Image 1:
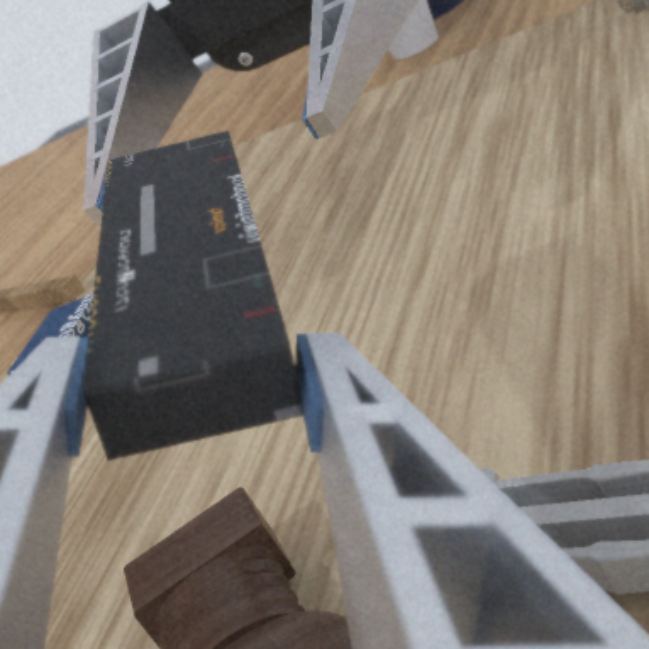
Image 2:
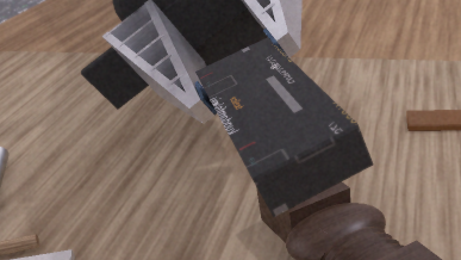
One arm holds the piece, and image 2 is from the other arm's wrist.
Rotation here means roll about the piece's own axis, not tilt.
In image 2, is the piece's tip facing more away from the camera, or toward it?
Toward

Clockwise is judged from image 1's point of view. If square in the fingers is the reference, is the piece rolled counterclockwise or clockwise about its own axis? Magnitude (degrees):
Counterclockwise, 13°

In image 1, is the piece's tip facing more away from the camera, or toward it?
Away

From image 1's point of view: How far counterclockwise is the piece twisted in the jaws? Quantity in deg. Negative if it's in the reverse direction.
13

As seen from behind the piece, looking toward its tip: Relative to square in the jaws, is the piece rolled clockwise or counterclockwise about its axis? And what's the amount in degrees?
Counterclockwise, 13°

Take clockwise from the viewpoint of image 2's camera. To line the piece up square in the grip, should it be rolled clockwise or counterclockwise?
Counterclockwise
